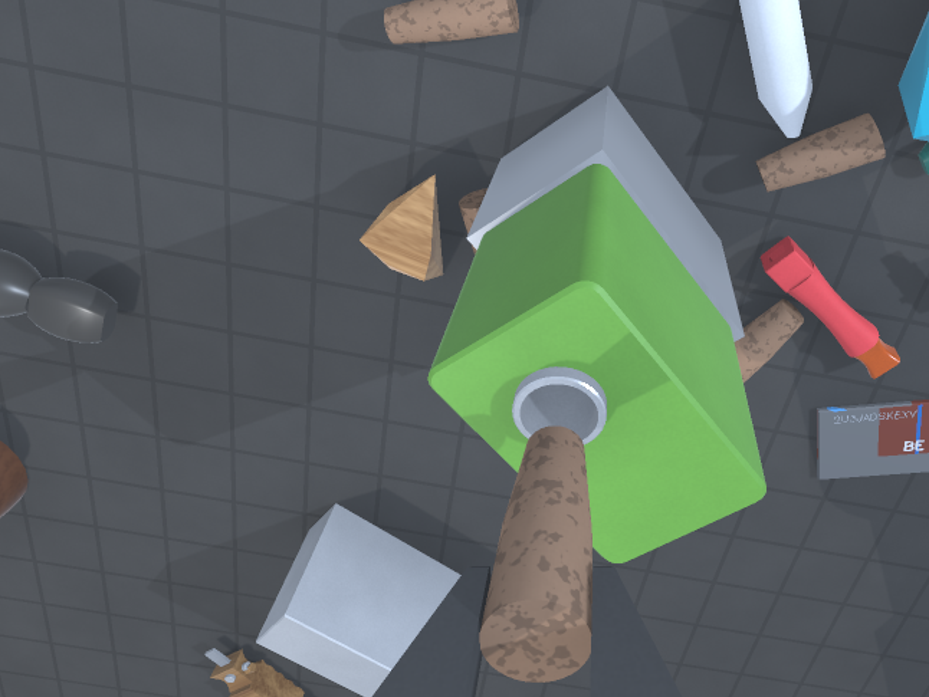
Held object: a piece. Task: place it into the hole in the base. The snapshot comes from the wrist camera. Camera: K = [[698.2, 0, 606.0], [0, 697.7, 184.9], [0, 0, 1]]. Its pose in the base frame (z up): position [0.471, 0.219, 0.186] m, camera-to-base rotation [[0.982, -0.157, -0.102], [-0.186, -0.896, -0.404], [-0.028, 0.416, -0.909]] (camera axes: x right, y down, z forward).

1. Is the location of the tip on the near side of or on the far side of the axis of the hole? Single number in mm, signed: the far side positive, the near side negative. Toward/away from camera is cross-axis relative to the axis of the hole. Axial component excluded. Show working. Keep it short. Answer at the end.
Tip at (555, 450), hole at (559, 415)
Gap along the axis ≈ 7.2 mm
Pushed straight in, it lands at (558, 423)
Its miss has a component of 8.5 px to the far side
Scale that way ≈ 3.71 px/mm
Offset = 8.5 / 3.71 = 2.3 mm
So: +2.3
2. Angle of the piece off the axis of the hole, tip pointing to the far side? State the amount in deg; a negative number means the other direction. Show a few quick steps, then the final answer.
If it were straight, the piece would be seen about 46° from end-on
It's seen about 40° from end-on
Its tail end leans 46 - 40 = 6° to the near side, so its tip points to the far side
So: +6
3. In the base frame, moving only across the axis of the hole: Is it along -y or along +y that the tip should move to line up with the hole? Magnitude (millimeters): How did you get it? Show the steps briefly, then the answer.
Move right ≈ -0.1 mm, along [0.95, -0.31, 0.00]
Move to the far side ≈ -2.3 mm, along [-0.31, -0.95, 0.00]
y: -0.1 × -0.31 + -2.3 × -0.95 = 2.2 mm
So: 2.2 mm +y
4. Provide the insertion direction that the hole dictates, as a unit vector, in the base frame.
[0.00, 0.00, -1.00]
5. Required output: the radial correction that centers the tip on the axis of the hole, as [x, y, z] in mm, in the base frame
[0.6, 2.2, 0.0]
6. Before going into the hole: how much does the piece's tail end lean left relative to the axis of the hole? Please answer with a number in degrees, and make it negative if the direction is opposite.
-1
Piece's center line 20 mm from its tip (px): (547, 530)
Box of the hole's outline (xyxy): [519, 384, 598, 444]
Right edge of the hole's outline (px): (598, 419)
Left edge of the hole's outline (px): (519, 410)
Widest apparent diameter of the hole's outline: 79 px
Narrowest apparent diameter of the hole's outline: 60 px
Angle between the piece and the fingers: 0°
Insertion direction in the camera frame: [0.03, -0.42, 0.91]
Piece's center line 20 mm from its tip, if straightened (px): (544, 538)
